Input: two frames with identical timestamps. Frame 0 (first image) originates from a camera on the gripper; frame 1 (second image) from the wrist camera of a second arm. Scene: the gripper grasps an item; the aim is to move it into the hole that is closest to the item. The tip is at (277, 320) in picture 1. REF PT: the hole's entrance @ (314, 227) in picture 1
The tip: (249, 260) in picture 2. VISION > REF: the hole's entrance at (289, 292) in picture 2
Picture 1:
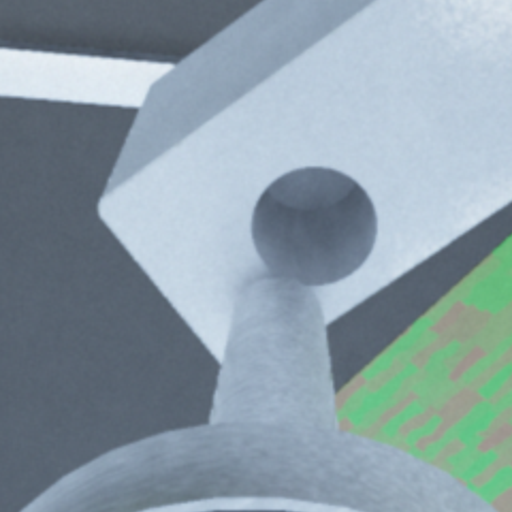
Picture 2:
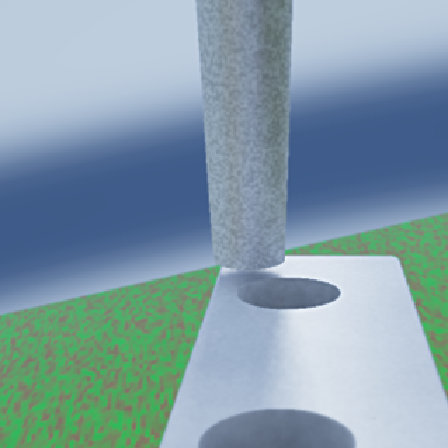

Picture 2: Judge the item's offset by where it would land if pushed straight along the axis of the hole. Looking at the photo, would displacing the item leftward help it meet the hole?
No
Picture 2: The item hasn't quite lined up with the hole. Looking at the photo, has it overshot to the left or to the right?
It has overshot to the left.
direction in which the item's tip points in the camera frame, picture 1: [0.03, -0.30, 0.95]
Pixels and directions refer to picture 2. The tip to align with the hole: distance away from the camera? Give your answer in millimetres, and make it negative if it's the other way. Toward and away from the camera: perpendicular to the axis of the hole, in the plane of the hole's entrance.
-11.0
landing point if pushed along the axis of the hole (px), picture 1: (278, 313)
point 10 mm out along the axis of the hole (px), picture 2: (288, 228)
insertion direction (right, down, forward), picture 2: [0.00, 0.92, 0.39]
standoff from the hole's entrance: 2.1 mm
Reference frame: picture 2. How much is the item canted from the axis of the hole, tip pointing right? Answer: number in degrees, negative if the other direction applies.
-0.6
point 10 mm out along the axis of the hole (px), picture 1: (316, 254)
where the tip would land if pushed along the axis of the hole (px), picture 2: (249, 272)
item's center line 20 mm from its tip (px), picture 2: (247, 135)
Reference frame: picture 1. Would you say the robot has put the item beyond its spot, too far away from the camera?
Yes
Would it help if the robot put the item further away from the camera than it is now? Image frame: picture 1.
No
